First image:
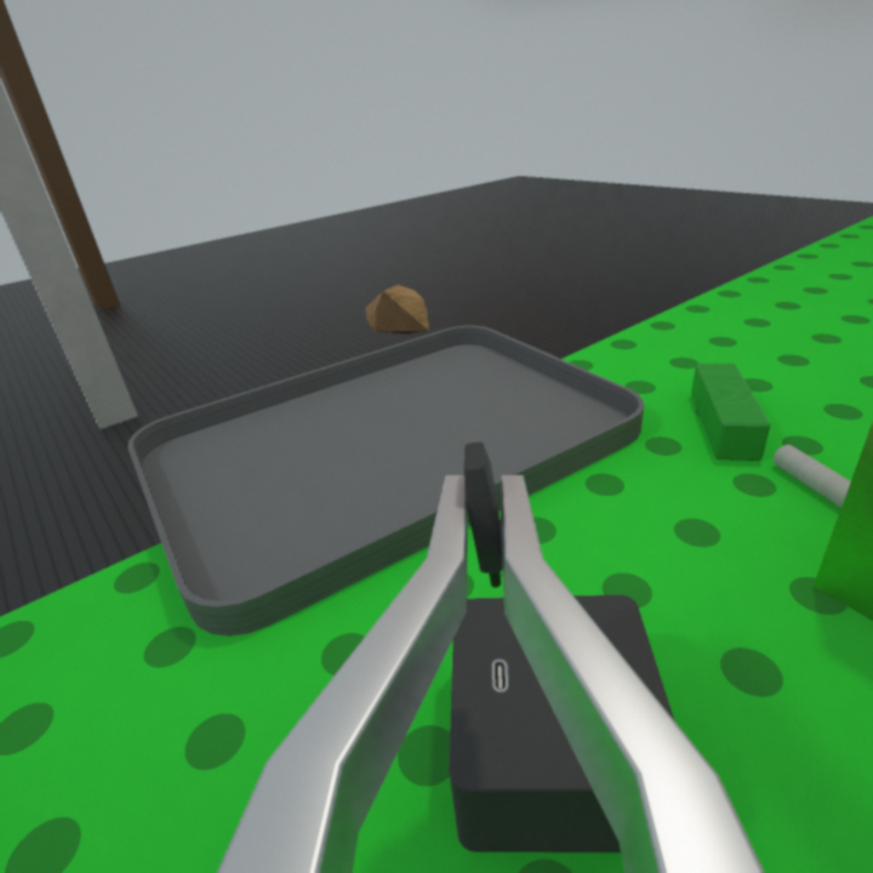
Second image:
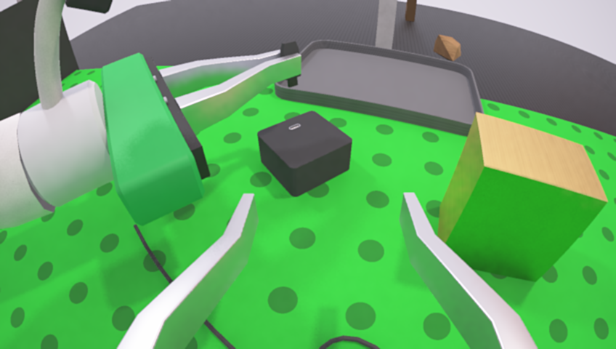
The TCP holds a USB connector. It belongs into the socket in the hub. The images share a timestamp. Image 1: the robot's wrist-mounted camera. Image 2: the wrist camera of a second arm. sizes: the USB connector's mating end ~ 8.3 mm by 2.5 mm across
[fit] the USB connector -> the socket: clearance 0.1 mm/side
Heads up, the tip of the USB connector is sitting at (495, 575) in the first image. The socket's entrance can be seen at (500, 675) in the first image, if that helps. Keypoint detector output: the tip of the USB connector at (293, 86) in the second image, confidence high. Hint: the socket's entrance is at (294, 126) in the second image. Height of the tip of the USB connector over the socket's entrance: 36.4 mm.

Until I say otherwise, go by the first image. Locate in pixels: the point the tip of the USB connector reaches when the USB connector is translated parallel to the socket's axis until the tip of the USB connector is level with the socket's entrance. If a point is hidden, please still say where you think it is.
(500, 674)
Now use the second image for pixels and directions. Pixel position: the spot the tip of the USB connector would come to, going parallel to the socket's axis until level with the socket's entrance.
(294, 126)
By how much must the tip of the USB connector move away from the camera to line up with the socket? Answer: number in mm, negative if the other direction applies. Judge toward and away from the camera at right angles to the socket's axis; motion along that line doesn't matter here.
-0.1
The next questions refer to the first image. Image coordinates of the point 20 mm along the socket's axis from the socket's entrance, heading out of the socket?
(497, 623)
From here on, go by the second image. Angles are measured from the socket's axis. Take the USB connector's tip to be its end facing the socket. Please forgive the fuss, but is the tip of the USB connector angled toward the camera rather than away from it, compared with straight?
Yes
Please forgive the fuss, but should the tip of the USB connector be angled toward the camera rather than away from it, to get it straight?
No
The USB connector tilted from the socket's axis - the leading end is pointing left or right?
right
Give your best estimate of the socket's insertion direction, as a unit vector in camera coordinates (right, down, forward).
[0.01, 0.72, 0.69]
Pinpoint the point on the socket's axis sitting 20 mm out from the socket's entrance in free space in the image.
(293, 105)
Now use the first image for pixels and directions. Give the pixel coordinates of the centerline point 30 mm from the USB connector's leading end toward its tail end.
(476, 470)
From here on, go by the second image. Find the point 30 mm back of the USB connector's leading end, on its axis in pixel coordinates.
(289, 46)
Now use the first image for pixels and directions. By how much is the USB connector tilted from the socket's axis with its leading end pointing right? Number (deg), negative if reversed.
6
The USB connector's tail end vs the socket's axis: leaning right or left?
left
